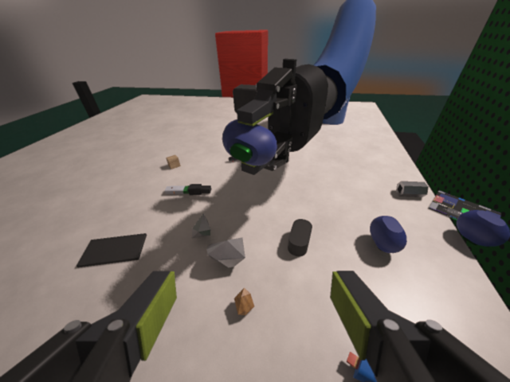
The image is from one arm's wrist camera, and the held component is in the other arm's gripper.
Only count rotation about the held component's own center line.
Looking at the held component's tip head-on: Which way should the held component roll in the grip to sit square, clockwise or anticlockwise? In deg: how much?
Anticlockwise, 20°

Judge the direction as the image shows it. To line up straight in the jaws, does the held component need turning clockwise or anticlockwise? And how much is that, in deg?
Anticlockwise, 20°

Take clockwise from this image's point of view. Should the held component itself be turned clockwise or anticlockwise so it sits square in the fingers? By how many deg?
Anticlockwise, 20°
